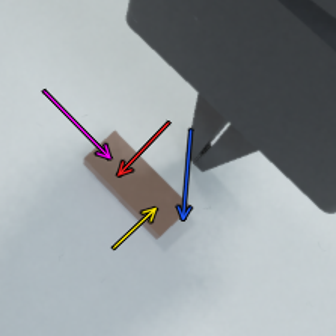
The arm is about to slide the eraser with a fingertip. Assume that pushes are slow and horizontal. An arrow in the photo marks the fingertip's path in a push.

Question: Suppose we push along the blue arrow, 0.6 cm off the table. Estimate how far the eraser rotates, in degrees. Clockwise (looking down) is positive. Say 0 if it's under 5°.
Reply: 16
